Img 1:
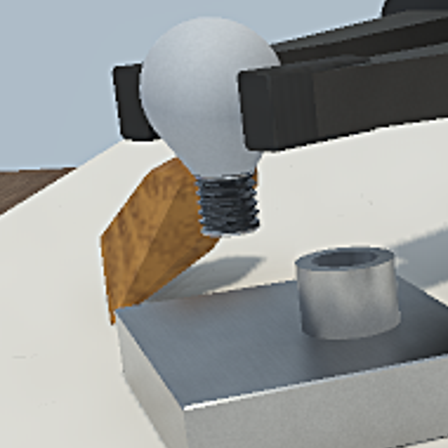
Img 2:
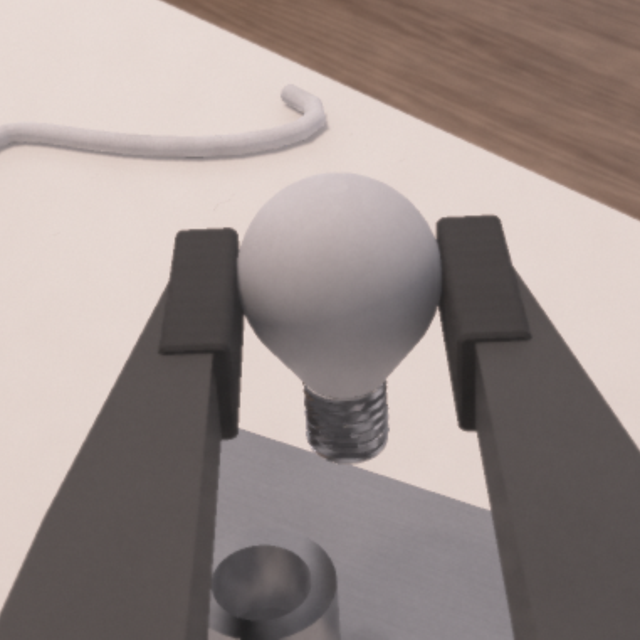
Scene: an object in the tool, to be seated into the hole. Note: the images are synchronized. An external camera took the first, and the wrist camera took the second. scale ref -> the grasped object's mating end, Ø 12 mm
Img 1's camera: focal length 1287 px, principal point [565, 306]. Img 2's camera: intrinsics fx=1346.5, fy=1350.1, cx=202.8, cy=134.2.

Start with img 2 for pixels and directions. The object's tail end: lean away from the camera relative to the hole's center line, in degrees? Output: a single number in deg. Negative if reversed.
0

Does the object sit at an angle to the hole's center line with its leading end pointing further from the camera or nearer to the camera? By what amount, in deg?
0 degrees

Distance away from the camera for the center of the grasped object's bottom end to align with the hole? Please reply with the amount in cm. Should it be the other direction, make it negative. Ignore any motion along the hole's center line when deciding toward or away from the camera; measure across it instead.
-1.75

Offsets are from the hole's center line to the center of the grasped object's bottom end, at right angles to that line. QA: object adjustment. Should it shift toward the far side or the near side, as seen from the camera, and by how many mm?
Near side, 17.5 mm

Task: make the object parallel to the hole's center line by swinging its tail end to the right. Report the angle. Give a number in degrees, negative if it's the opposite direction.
0
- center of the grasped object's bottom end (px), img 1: [231, 230]
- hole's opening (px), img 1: [344, 258]
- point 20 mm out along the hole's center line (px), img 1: [335, 162]
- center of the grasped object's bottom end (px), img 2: [347, 439]
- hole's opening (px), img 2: [261, 581]
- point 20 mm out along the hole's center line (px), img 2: [249, 465]
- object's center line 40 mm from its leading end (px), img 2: [334, 195]
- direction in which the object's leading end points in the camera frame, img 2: [0.09, 0.89, 0.45]
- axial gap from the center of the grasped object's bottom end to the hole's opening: 0.87 cm
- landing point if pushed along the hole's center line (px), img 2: [350, 486]
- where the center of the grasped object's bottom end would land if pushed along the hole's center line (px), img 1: [236, 272]

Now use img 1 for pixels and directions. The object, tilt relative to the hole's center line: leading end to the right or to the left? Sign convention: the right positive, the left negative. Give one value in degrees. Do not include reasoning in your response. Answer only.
0
